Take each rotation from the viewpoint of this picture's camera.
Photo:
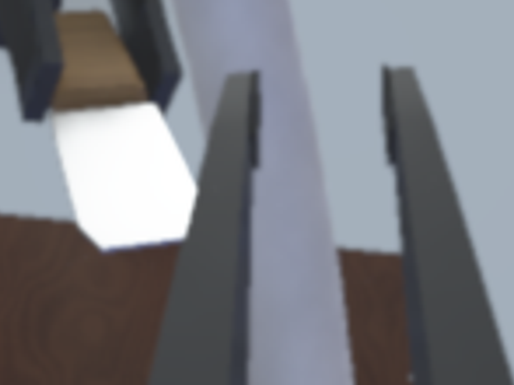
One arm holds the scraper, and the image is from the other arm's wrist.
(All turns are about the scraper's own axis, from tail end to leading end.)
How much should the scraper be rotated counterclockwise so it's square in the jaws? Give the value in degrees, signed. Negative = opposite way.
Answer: -13
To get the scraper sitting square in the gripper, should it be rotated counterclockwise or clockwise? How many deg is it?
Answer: clockwise, 13°
